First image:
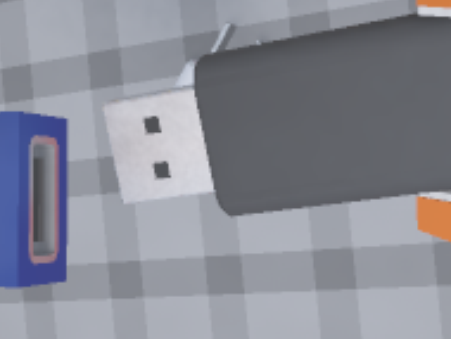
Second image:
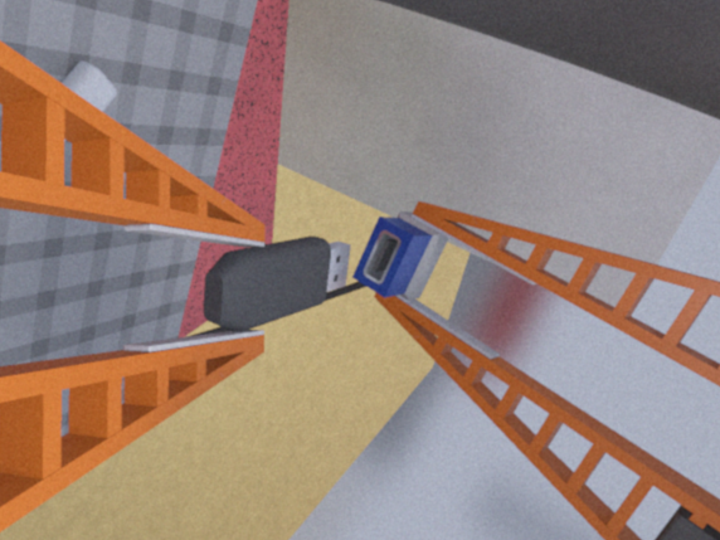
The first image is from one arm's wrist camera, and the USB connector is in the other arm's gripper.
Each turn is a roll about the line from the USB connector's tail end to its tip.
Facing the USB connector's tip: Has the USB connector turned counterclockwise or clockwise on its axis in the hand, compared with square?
counterclockwise
